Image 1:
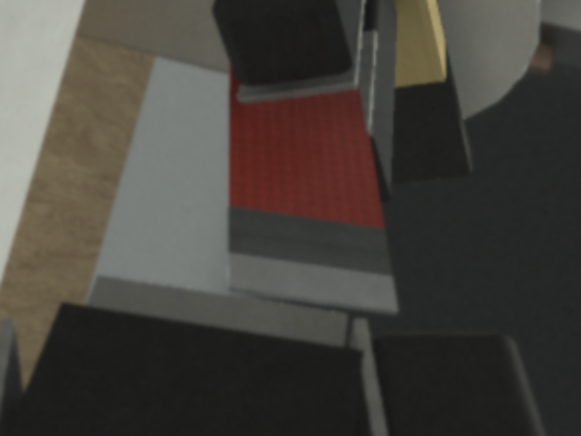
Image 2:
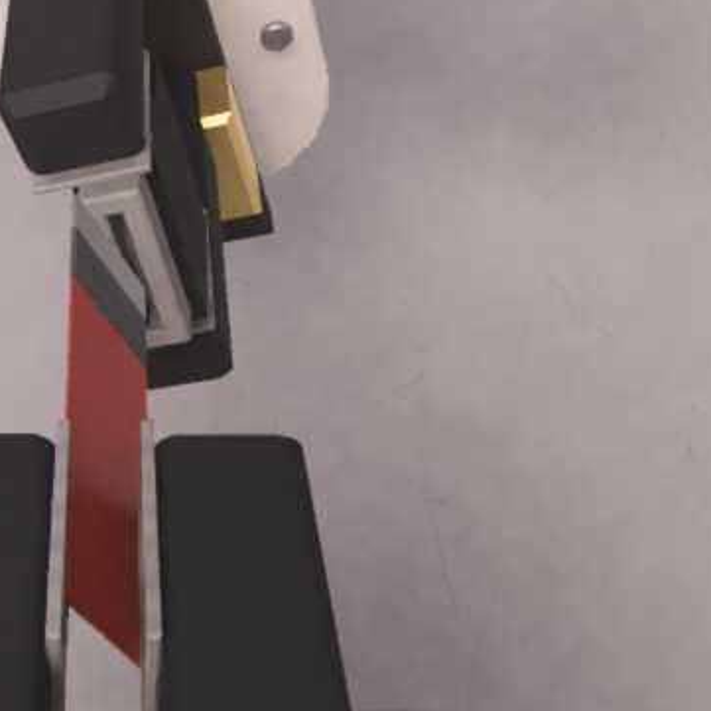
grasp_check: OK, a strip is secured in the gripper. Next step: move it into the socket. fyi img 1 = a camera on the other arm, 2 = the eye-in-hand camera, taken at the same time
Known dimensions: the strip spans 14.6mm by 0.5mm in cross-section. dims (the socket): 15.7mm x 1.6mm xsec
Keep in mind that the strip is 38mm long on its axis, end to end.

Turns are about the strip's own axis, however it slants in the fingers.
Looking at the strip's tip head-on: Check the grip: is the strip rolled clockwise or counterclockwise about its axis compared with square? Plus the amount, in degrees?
27 degrees clockwise
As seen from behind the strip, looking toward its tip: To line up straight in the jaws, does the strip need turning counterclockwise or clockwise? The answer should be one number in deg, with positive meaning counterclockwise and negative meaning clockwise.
-27
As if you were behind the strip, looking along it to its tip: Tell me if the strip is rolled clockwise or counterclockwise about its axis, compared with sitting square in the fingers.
Counterclockwise
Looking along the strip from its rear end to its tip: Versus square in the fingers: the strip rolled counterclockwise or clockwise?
Counterclockwise
